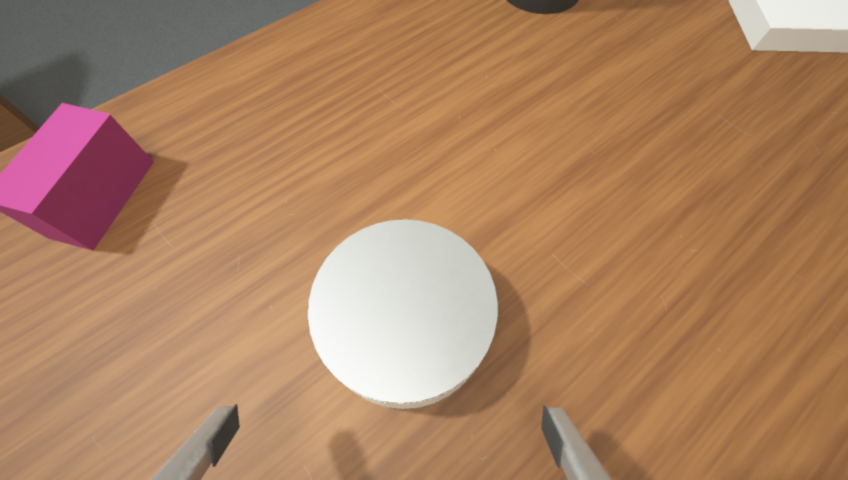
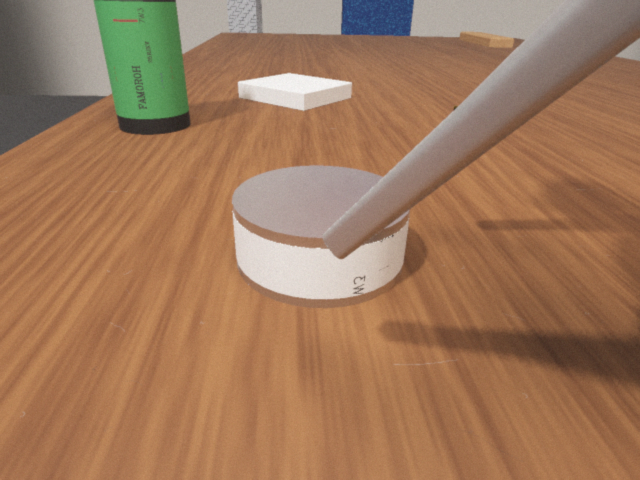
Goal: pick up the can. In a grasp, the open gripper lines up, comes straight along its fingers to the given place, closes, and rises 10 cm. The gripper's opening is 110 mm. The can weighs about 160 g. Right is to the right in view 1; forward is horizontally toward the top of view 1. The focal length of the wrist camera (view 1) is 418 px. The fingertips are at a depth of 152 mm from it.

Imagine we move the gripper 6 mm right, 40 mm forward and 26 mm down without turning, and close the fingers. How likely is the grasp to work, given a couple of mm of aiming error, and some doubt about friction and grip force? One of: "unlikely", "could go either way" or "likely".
likely

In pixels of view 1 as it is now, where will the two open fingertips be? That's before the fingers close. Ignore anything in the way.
(289, 326) and (528, 327)

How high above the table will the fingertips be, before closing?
26 mm

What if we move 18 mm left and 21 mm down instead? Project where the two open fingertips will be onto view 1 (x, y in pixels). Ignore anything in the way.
(213, 418) and (484, 419)

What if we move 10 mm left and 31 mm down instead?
(243, 420) and (501, 421)

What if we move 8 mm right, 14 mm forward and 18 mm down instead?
(282, 381) and (546, 383)

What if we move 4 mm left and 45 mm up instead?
(158, 404) and (573, 405)

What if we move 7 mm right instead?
(258, 415) and (560, 416)

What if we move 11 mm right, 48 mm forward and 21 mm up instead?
(272, 271) and (571, 273)
